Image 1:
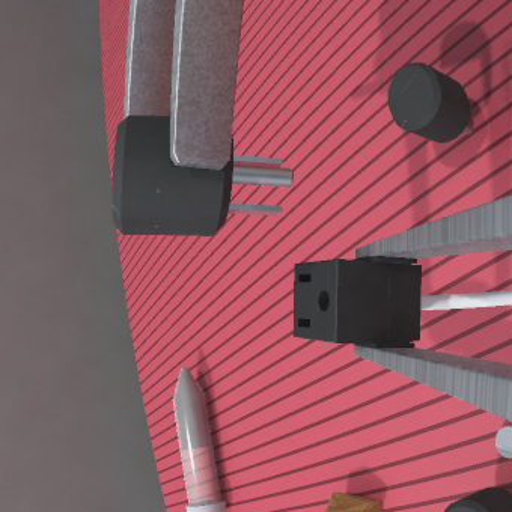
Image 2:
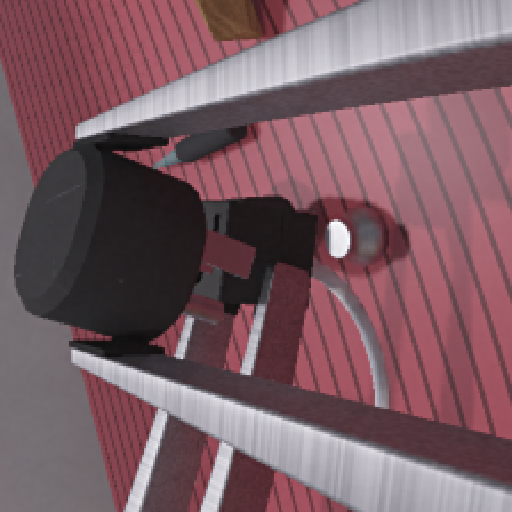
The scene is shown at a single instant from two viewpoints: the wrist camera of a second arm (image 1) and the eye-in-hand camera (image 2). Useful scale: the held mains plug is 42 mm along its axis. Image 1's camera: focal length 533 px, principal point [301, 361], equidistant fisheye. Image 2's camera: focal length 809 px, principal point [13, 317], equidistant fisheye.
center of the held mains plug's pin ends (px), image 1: [285, 183]
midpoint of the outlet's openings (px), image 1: [313, 300]
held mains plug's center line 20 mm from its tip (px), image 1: [206, 178]
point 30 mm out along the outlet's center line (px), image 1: [207, 299]
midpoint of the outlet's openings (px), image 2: [198, 248]
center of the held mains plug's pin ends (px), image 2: [225, 285]
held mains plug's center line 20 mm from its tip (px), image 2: [147, 258]
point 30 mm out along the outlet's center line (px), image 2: [89, 236]
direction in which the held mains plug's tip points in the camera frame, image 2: [0.89, 0.25, 0.39]
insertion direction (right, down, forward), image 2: [0.93, 0.05, 0.37]
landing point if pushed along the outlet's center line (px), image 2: [272, 290]
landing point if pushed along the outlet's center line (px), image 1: [328, 188]
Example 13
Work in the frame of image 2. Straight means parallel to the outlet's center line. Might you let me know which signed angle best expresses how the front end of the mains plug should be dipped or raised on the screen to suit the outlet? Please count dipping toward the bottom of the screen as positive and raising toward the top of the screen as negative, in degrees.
-11°
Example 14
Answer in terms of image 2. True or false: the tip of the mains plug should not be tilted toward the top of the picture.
False
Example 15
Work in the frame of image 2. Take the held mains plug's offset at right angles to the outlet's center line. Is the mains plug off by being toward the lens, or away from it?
Toward the lens, 29.7 mm.
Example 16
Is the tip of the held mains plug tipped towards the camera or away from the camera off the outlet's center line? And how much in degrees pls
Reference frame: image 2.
0°
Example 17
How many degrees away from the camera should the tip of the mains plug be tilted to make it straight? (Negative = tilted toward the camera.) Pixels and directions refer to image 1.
11°
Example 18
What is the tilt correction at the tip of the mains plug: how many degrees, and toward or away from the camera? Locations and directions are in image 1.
11° away from the camera
